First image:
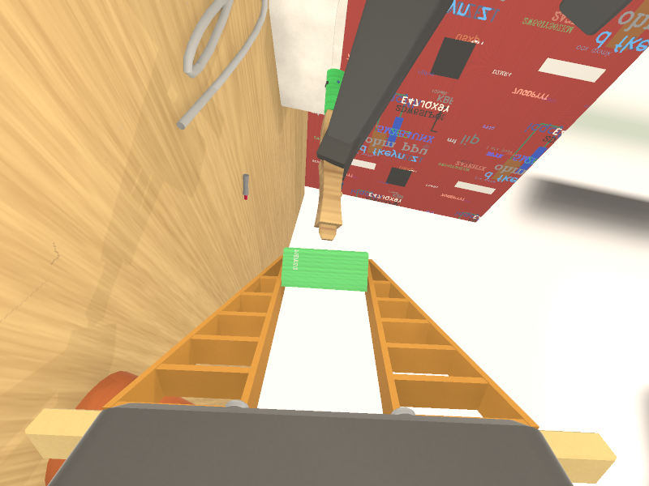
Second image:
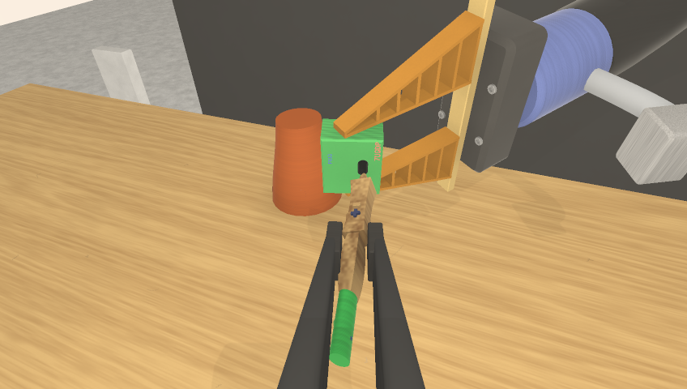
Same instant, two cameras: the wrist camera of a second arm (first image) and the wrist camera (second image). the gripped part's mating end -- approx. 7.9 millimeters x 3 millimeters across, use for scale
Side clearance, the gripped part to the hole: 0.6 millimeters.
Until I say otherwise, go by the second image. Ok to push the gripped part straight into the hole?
Not yet. Tilt the gripped part's back end 6° right, pivoting on its tip. Twist it 18° clockwise, as seen from its back end. Move the gripped part 1.1 mm left and 1.2 mm towards the camera. Then guide it straight in.
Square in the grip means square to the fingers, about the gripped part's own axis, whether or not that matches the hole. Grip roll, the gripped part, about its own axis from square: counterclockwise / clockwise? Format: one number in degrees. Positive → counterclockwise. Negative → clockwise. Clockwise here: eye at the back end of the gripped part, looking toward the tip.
18
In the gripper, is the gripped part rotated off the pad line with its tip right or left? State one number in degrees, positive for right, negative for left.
6
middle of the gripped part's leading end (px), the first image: (327,239)
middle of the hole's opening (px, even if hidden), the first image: (329,251)
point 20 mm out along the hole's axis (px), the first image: (331,207)
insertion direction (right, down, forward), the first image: [-0.06, 0.99, -0.14]
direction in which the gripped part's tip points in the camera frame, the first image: [-0.06, 0.97, -0.23]
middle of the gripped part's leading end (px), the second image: (365,177)
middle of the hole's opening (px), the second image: (362,167)
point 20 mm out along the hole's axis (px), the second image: (362,198)
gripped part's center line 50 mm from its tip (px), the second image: (352,267)
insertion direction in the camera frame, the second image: [0.03, -0.71, 0.70]
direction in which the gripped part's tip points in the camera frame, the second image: [0.13, -0.71, 0.69]
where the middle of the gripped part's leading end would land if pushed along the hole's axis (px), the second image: (365,169)
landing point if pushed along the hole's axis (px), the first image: (326,251)
